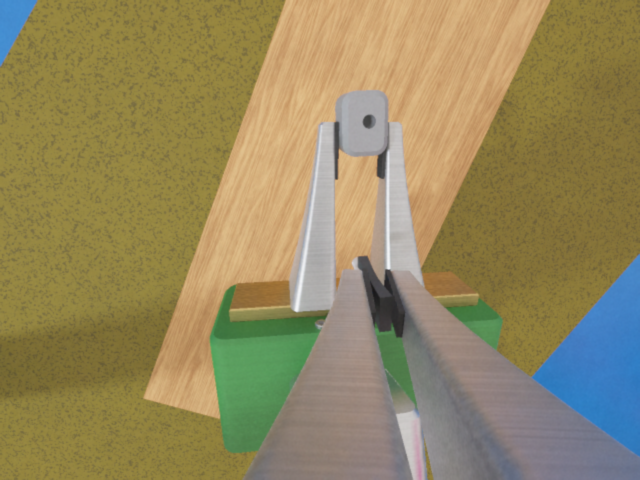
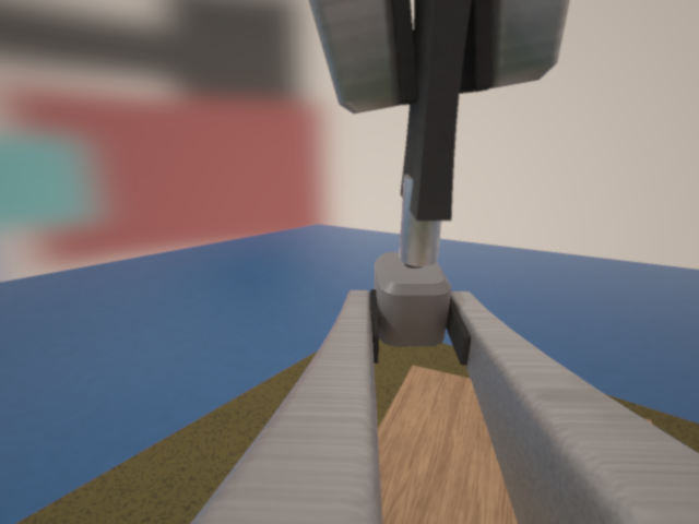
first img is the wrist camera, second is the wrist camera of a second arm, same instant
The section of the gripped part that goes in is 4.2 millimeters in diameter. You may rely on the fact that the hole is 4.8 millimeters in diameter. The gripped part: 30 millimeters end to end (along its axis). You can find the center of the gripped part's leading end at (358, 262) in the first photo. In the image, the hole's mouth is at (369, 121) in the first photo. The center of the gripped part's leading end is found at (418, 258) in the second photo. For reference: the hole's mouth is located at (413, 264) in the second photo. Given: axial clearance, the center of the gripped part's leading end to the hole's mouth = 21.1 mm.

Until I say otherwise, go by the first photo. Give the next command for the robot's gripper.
Shift the gripped part 7 mm to the right and 44 mm toward the top of the picture. Then guide it straight in.

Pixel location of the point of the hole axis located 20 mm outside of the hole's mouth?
(387, 123)

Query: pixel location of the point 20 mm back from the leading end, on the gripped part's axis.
(374, 293)

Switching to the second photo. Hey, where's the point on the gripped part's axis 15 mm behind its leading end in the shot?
(430, 111)

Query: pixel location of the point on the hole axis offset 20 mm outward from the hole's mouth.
(420, 185)

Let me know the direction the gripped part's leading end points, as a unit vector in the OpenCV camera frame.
[0.00, 0.91, 0.41]

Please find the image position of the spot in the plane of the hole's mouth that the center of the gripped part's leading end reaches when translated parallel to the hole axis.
(406, 400)

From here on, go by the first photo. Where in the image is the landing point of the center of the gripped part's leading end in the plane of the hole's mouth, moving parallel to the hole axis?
(345, 239)
